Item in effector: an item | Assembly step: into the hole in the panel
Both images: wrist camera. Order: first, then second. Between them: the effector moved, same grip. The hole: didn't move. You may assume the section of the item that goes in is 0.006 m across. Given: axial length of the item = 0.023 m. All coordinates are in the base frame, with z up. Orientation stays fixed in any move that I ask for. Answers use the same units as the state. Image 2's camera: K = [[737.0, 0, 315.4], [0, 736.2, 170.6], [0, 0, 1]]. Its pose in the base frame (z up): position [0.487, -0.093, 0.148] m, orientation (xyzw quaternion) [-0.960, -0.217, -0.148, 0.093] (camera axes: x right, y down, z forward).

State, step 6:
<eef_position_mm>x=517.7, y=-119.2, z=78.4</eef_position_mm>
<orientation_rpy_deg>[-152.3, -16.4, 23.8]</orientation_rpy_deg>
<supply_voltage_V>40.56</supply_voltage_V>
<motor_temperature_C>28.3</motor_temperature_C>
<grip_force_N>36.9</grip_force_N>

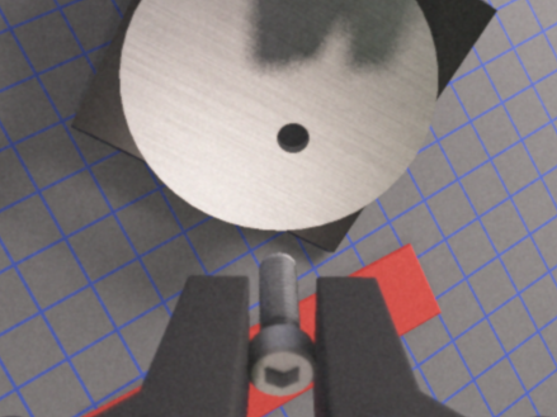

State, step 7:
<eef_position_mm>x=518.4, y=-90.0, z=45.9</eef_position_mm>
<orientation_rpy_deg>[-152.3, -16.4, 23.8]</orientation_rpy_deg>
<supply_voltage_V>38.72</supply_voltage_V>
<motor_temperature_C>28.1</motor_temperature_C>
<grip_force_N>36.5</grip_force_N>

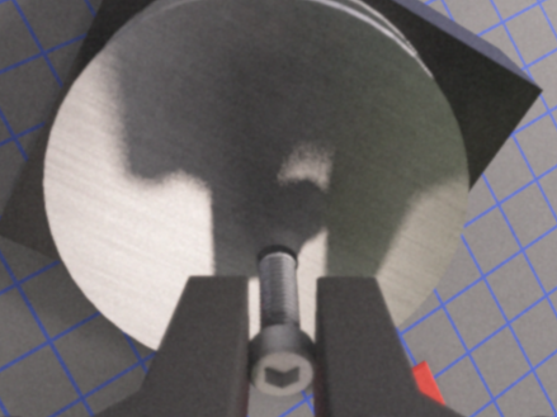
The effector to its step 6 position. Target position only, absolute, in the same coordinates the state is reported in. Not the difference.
x=517.7, y=-119.2, z=78.4
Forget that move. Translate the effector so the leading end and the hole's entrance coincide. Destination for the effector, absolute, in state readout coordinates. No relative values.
x=518.6, y=-89.3, z=43.9
